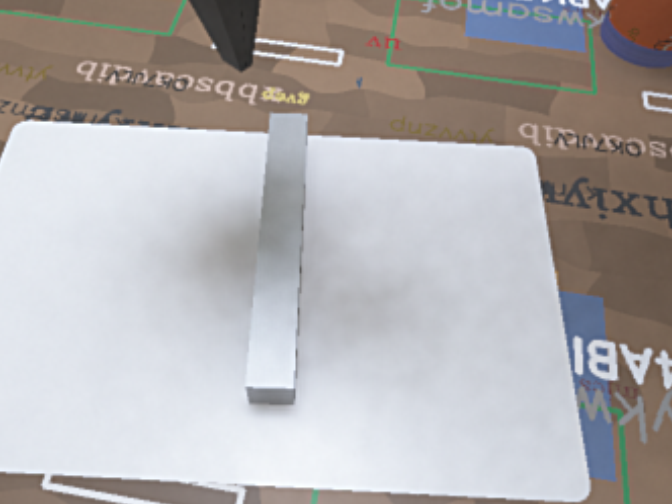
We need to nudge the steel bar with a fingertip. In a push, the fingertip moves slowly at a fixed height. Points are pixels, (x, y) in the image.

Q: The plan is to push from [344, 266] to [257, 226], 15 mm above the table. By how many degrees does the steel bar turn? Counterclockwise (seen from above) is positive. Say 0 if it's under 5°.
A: 0
